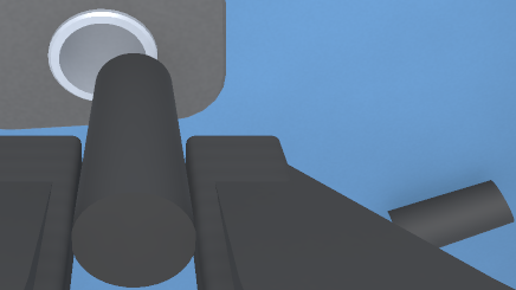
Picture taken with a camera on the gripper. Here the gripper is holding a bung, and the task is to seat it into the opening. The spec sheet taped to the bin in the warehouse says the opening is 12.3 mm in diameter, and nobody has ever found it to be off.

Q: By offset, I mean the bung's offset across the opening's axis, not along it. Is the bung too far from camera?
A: Yes

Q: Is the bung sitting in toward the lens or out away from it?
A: out

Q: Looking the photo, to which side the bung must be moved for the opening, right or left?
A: Left

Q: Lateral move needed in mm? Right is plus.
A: -4.5 mm

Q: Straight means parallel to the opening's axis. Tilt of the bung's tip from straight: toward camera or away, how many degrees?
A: Away, 5°
